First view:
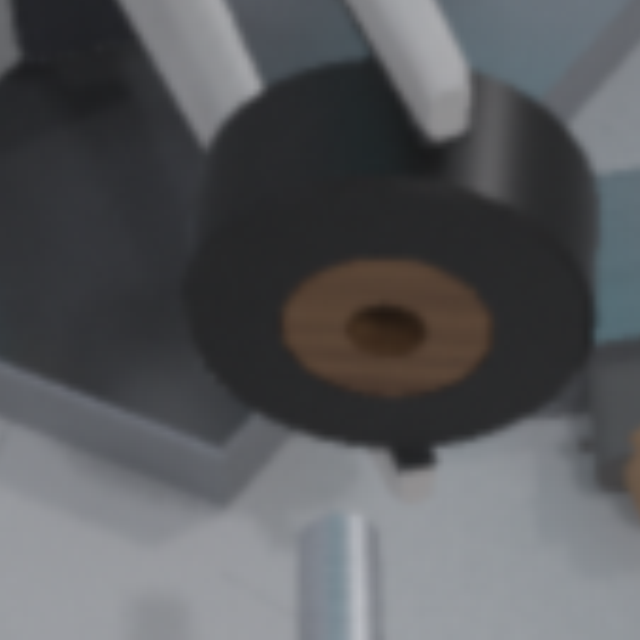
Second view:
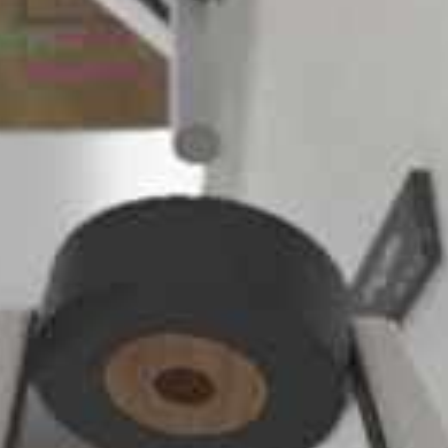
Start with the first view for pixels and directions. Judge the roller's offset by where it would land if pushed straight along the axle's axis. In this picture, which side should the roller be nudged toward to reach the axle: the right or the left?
It should be nudged toward the left.
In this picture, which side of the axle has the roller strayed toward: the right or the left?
It has strayed toward the right.
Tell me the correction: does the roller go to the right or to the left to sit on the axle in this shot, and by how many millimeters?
To the left, 4.5 millimeters
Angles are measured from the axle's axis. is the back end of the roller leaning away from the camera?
no
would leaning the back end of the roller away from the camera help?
yes
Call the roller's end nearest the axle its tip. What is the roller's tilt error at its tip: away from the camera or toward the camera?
The tip is off by 7° away from the camera.
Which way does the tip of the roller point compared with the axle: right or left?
Left
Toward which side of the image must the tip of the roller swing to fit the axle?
Right
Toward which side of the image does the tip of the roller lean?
Left
